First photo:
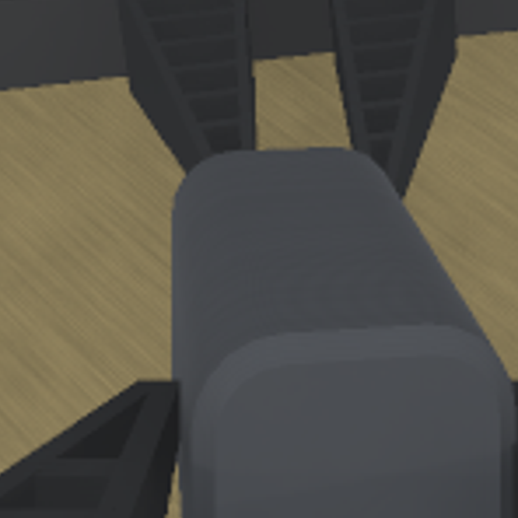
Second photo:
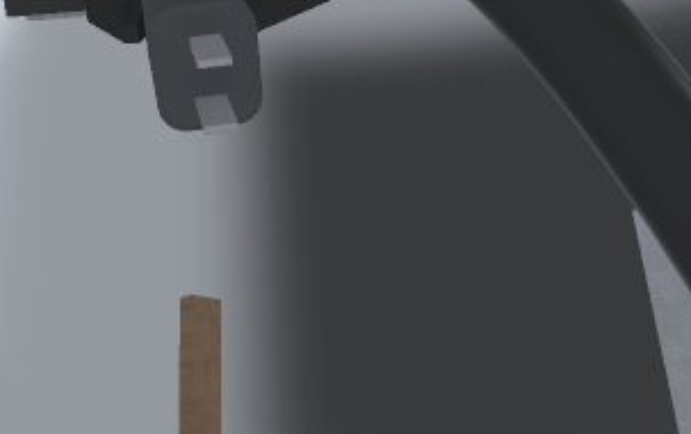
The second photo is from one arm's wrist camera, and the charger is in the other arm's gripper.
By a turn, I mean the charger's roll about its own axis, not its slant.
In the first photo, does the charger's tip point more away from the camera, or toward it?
away
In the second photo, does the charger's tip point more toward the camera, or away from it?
toward
